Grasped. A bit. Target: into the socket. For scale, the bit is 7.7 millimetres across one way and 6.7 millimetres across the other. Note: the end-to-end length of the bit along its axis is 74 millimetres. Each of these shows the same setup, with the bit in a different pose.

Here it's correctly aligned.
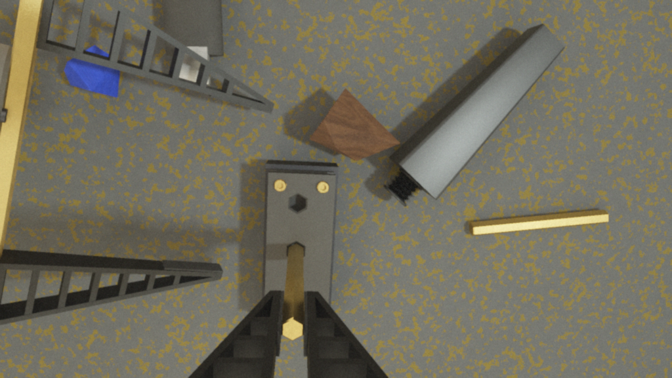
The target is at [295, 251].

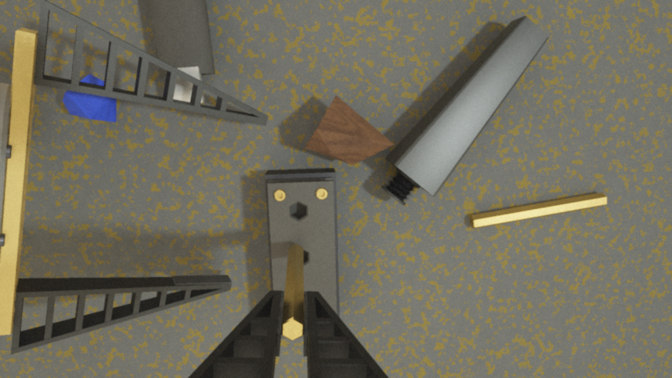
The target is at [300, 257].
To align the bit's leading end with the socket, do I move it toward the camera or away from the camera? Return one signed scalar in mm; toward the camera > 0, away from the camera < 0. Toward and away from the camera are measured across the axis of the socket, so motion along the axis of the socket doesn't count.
-5
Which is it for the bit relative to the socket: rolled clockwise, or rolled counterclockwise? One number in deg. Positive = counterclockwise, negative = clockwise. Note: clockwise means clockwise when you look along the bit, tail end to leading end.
-5
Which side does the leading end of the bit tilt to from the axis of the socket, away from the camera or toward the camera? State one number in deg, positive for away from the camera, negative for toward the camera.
0
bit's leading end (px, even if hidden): [295, 251]
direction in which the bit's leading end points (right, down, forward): [-0.07, -0.18, 0.98]

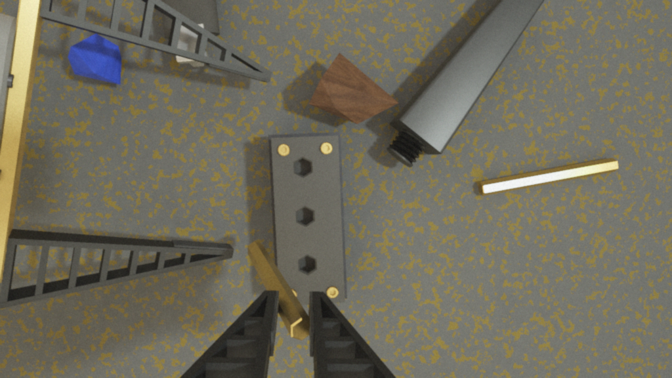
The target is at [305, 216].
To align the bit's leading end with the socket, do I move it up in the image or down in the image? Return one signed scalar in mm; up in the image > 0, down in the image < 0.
14
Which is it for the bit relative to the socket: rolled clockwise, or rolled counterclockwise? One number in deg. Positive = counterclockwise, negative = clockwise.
-1
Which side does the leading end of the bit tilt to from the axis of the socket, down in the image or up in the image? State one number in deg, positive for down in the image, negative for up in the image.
-9
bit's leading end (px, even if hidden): [254, 248]
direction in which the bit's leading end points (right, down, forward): [-0.36, -0.21, 0.91]

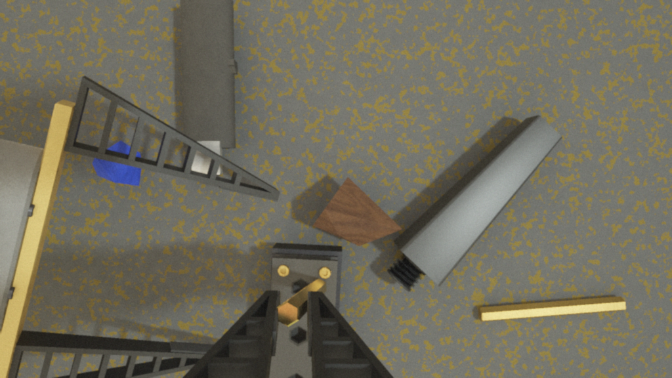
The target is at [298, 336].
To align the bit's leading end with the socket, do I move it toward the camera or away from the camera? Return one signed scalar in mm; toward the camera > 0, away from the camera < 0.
-25
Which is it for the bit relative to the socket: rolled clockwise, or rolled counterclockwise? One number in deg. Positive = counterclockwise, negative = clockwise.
5
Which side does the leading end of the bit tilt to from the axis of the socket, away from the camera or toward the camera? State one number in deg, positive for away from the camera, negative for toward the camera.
8
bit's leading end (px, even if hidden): [319, 286]
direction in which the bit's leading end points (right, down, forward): [0.09, 0.10, 0.99]

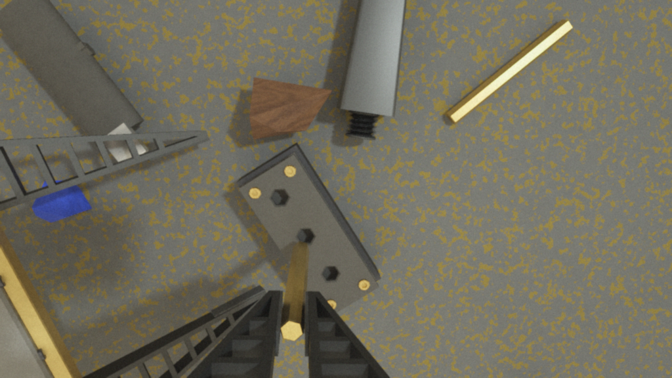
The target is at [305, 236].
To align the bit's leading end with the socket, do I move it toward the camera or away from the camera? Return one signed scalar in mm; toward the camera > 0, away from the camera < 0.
3
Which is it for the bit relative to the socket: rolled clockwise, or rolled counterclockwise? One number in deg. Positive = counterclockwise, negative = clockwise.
-19
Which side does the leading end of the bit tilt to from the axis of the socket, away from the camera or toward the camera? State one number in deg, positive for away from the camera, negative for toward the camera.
-1
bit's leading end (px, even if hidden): [301, 248]
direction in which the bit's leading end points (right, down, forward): [-0.04, -0.21, 0.98]

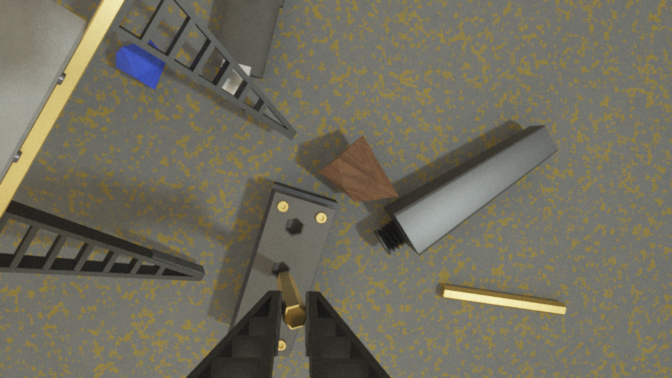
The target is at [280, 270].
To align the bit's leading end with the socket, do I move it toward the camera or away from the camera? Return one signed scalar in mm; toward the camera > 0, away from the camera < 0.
1
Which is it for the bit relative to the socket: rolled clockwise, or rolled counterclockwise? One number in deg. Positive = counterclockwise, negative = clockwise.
0
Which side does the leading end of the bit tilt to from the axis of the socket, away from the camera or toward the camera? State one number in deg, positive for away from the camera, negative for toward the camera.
8
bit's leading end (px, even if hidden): [284, 278]
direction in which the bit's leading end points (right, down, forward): [-0.16, 0.04, 0.99]

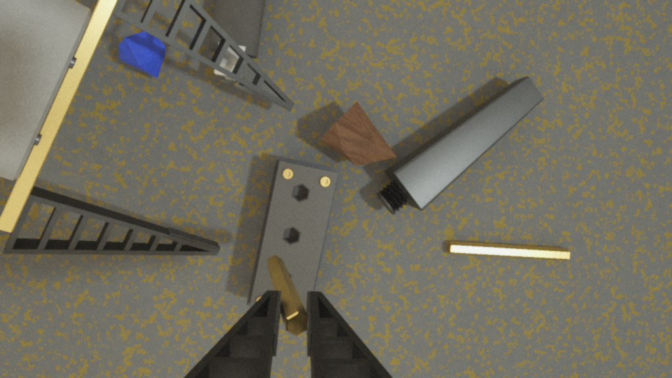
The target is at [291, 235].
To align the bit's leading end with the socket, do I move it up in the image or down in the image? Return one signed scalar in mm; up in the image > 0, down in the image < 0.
8
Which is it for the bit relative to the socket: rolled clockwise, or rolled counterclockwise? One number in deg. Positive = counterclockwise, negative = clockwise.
9
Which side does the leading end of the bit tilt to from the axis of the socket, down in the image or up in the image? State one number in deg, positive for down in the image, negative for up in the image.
-2
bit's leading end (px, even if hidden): [274, 262]
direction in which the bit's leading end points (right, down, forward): [-0.23, -0.09, 0.97]

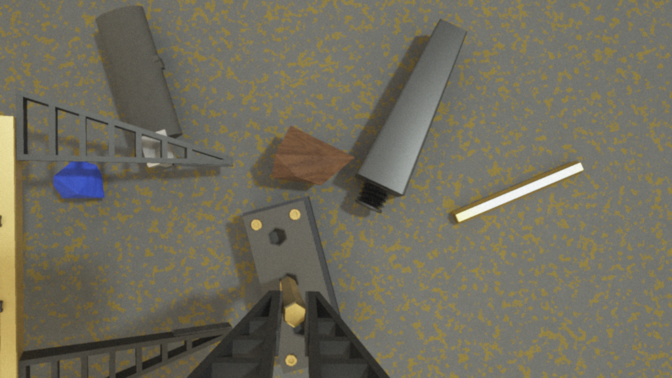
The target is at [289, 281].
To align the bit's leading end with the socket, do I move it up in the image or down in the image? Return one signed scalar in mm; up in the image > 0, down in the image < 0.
0
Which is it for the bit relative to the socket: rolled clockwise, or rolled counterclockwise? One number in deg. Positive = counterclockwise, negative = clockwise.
-17
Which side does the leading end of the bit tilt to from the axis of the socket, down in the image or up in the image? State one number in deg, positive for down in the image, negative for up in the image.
2
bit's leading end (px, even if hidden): [287, 284]
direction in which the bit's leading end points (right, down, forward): [-0.14, 0.09, 0.99]
